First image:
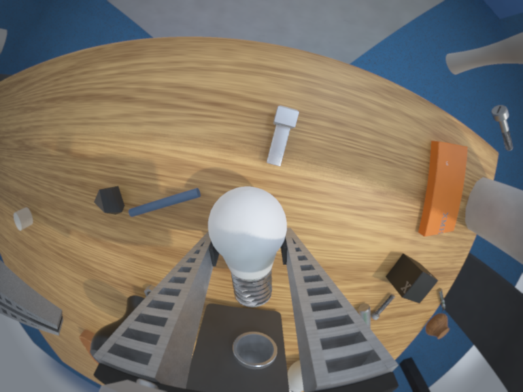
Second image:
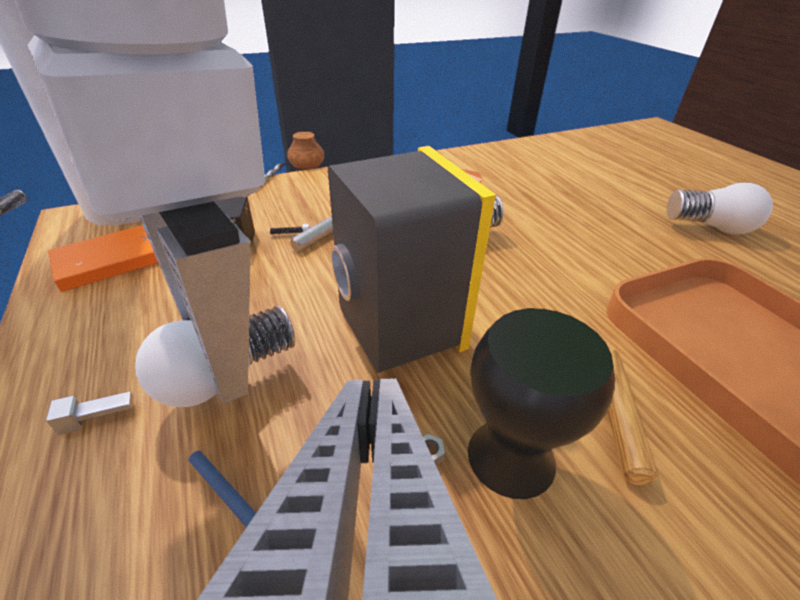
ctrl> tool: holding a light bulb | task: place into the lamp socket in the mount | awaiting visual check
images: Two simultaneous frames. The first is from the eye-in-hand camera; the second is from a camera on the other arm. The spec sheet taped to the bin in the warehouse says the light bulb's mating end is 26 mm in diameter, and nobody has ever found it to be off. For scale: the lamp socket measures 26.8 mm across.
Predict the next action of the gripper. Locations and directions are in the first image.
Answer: Tilt the light bulb's back end 10 degrees right and 6 degrees away from the camera, pivoting on its leading end. Shift the light bulb 9 mm right and 21 mm towards the camera. Then guide it straight in.
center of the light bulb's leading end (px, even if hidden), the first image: [253, 293]
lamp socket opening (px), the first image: [255, 347]
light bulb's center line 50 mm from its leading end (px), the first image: [247, 231]
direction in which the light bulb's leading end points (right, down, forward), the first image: [0.04, 0.94, 0.34]
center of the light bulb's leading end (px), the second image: [286, 326]
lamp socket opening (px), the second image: [340, 273]
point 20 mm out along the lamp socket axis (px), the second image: [305, 282]
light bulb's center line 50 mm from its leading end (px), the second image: [192, 360]
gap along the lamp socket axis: 35 mm
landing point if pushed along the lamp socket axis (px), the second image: [346, 309]
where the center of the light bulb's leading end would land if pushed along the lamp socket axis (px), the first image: [247, 325]
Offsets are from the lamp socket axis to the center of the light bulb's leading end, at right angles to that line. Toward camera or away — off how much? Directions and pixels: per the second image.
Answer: 9 mm away from the camera.
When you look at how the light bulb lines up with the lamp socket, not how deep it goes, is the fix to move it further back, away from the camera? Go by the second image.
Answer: No
